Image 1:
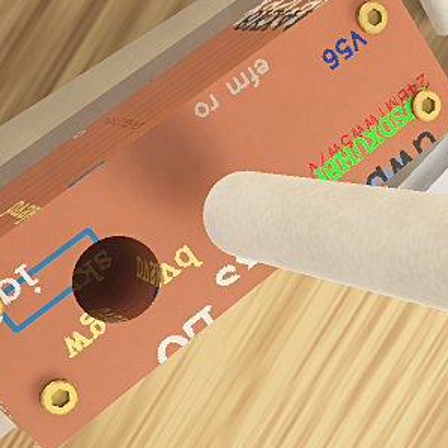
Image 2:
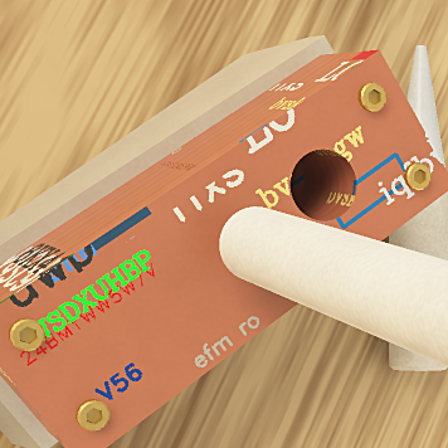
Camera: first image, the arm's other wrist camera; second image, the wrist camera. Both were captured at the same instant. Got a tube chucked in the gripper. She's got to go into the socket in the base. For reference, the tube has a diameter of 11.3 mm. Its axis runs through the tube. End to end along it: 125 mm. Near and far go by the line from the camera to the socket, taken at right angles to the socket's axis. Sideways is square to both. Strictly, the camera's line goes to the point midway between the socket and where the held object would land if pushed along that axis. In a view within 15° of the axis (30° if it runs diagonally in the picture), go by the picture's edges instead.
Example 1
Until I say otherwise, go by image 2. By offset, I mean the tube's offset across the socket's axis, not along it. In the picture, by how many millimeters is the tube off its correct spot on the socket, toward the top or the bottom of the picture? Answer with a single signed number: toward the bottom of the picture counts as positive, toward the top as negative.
+10.9 mm
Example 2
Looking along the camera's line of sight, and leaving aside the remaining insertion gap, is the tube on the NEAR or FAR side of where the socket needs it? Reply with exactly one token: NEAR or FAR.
NEAR
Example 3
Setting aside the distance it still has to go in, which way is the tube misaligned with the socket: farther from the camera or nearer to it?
Nearer
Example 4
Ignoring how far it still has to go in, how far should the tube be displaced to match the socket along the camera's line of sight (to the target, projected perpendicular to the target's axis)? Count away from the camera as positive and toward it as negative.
+12.8 mm
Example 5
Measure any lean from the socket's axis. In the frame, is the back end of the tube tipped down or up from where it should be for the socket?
down
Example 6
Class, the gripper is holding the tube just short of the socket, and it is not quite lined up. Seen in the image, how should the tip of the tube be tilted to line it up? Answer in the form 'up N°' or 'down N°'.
down 2°
